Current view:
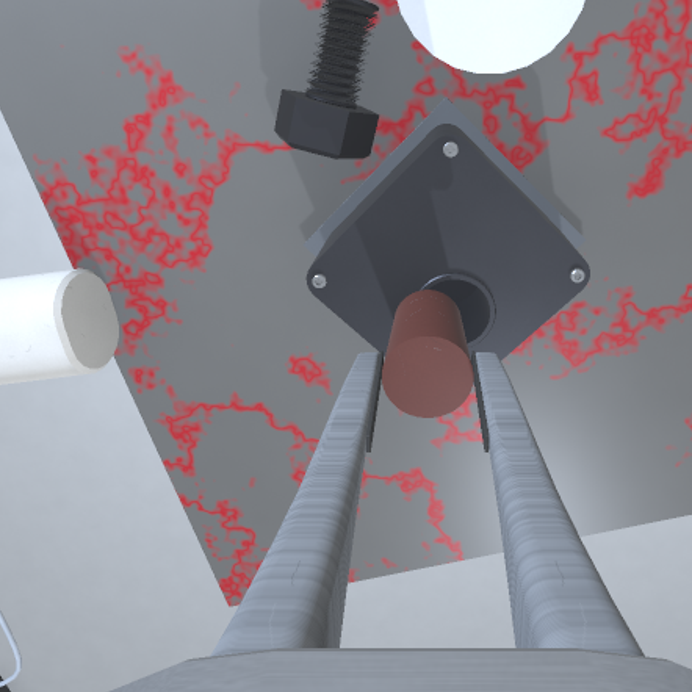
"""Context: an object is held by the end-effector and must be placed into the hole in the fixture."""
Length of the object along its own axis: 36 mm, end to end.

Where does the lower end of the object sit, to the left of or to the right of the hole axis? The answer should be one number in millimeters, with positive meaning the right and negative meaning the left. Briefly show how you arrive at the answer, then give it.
Leading end at (427, 320), hole at (454, 313)
Gap along the axis ≈ 0.2 mm
Pushed straight in, it lands at (427, 320)
Its miss has a component of 26.6 px to the left
Scale that way ≈ 2.92 px/mm
Offset = 26.6 / 2.92 = 9.1 mm
Final answer: -9.1
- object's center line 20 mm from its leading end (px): (427, 349)
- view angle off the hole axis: 25 degrees
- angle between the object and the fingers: 0 degrees
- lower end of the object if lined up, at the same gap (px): (454, 313)
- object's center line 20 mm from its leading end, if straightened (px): (427, 349)
